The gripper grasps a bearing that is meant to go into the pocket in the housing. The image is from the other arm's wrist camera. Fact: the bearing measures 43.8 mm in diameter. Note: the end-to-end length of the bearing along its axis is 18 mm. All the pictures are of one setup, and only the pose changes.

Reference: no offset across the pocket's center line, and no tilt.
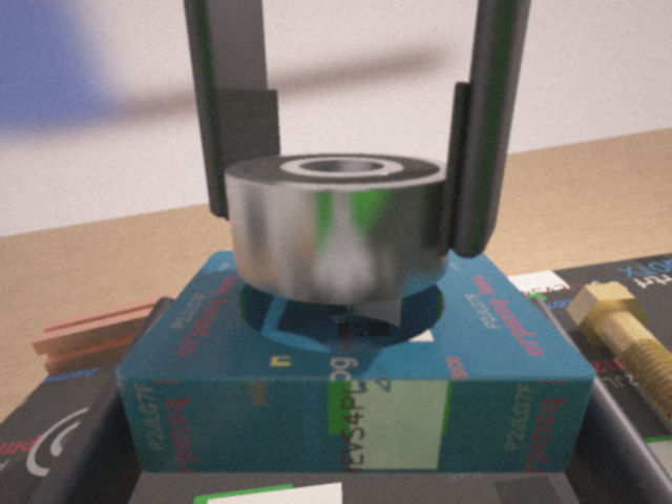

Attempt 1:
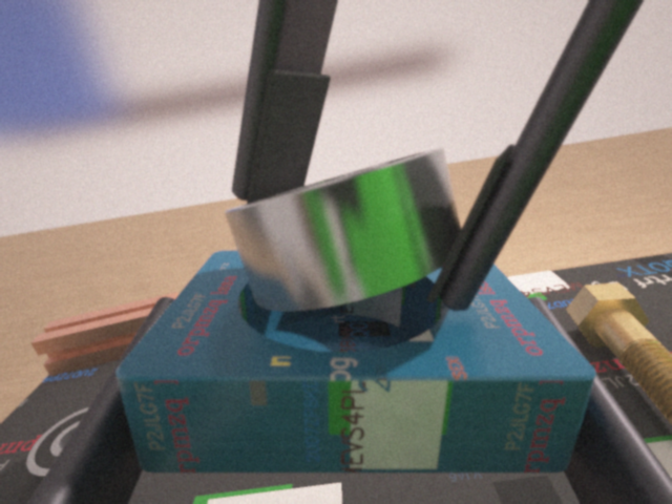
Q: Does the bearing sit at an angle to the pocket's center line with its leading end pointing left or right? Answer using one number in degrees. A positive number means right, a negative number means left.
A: 16
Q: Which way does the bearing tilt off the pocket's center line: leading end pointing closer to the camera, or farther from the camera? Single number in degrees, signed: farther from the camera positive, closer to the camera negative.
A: -9
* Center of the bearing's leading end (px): (356, 265)
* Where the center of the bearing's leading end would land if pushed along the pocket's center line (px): (356, 295)
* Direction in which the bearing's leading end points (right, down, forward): [0.28, 0.94, 0.21]

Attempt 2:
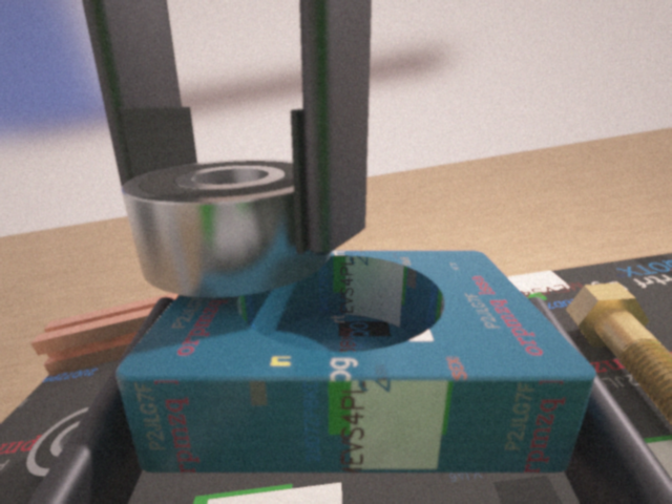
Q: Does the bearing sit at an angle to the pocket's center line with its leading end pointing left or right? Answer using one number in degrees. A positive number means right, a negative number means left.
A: 1
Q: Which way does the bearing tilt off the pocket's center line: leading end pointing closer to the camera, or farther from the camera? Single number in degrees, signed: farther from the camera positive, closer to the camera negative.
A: 2
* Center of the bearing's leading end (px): (241, 252)
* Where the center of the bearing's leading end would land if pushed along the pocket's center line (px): (243, 271)
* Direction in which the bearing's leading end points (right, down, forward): [0.02, 0.91, 0.41]

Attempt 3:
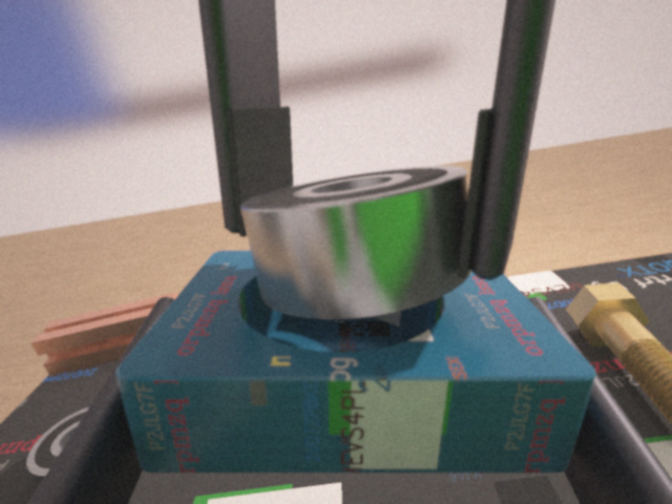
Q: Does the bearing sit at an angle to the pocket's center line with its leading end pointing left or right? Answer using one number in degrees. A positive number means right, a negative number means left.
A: 9
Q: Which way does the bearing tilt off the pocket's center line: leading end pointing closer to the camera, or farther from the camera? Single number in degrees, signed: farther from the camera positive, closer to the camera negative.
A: -5
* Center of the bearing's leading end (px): (363, 271)
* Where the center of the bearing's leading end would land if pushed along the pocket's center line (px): (363, 294)
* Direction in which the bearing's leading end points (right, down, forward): [0.15, 0.94, 0.29]

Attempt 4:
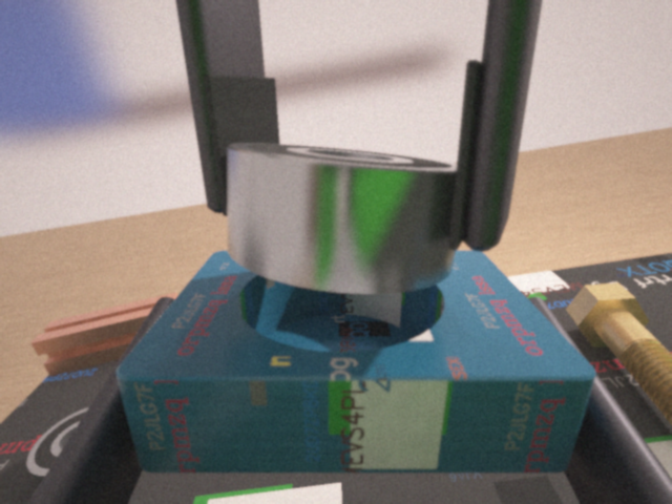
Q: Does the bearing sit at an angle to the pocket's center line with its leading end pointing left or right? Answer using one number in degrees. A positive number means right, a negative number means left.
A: -5
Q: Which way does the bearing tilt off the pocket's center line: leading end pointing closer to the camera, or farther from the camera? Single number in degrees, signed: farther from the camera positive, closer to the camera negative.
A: -3
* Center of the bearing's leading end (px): (340, 249)
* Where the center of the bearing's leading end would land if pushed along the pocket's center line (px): (340, 299)
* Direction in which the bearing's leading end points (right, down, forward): [-0.09, 0.94, 0.32]

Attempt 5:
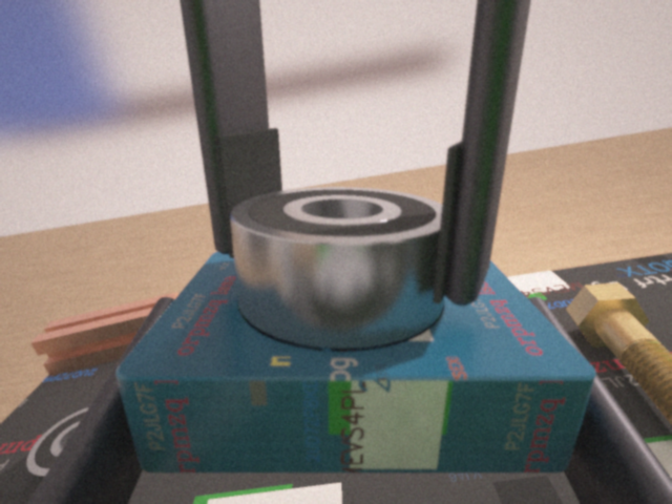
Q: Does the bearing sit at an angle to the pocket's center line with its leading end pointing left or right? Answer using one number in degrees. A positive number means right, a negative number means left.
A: -1
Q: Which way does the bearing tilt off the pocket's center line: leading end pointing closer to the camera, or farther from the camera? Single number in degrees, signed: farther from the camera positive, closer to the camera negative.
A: -1
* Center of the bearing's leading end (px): (340, 290)
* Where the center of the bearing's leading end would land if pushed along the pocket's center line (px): (340, 292)
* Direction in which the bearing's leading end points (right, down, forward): [-0.01, 0.93, 0.37]
